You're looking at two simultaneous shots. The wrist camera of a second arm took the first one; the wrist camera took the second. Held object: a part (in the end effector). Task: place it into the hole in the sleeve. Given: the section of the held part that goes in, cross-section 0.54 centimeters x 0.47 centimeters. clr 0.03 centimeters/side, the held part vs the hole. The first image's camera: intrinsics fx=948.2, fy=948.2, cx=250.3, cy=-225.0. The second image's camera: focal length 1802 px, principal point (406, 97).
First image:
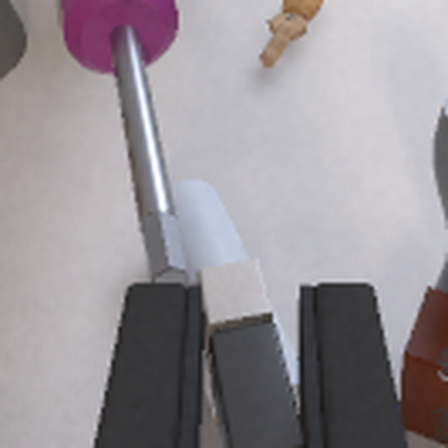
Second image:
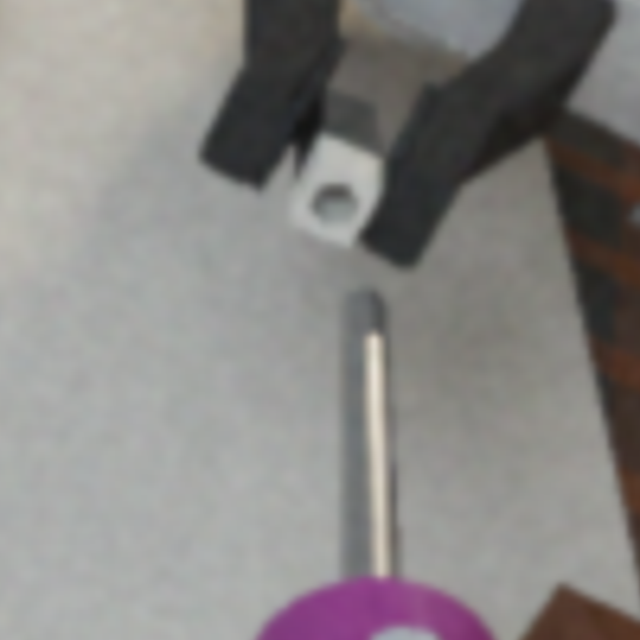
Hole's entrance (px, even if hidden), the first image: (229, 288)
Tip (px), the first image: (169, 283)
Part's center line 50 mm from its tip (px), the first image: (126, 52)
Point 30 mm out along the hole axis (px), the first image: (192, 118)
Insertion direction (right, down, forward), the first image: [0.20, 0.38, -0.90]
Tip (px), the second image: (363, 305)
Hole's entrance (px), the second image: (335, 205)
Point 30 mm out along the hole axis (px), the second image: (331, 342)
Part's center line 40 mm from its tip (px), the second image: (369, 538)
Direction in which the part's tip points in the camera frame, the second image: [-0.04, -0.44, 0.90]
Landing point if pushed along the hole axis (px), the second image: (362, 272)
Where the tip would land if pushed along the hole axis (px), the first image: (177, 335)
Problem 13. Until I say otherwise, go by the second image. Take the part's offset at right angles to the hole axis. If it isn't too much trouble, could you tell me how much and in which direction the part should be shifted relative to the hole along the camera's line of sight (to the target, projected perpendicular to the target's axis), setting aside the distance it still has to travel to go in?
9 mm toward the camera
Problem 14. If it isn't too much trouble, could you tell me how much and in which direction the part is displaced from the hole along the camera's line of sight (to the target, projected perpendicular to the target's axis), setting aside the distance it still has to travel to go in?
9 mm away from the camera
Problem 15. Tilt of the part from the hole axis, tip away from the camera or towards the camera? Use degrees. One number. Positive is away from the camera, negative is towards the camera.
-2
